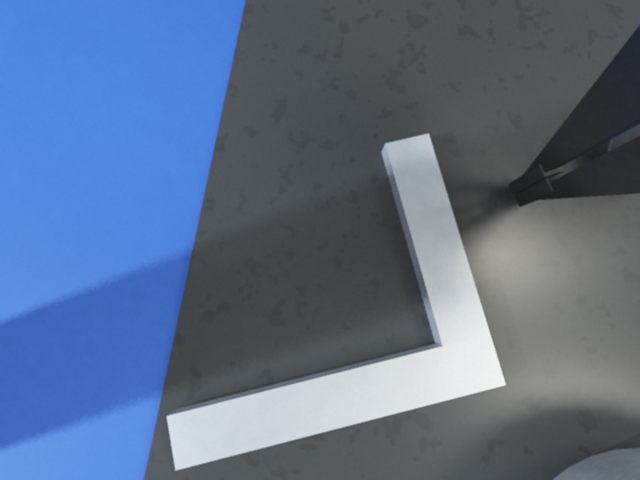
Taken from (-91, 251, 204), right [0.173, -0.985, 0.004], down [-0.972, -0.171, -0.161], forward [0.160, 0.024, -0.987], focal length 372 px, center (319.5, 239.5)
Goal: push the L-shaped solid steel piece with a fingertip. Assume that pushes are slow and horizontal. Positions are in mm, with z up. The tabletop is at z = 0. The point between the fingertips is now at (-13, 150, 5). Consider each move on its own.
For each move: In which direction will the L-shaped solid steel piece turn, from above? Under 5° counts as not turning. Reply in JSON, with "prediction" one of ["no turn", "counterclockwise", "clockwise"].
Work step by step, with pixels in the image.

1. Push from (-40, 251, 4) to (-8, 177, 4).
Center of mass: (376, 330)
Path: (333, 207) to (473, 175)
Looking along the push, its line passes 69 mm left of the center of mass.
Pushing on the left turns it clockwise.
Answer: {"prediction": "clockwise"}

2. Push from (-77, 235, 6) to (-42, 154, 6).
Center of mass: (376, 330)
Path: (352, 280) to (510, 241)
Looking along the push, its line passes 28 mm left of the center of mass.
Pushing on the left turns it clockwise.
Answer: {"prediction": "clockwise"}

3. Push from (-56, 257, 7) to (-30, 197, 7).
Center of mass: (376, 330)
Path: (317, 234) to (434, 206)
Looking along the push, its line passes 56 mm left of the center of mass.
Pushing on the left turns it clockwise.
Answer: {"prediction": "clockwise"}

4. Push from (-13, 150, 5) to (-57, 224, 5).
Center of mass: (376, 330)
Path: (521, 192) to (377, 246)
Looking along the push, its line passes 40 mm right of the center of mass.
Pushing on the right turns it counterclockwise.
Answer: {"prediction": "counterclockwise"}

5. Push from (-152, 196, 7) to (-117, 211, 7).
Center of mass: (376, 330)
Path: (405, 443) to (385, 366)
Looking along the push, its line passes 1 mm left of the center of mass.
That leaves almost no lever to turn it.
Answer: {"prediction": "no turn"}
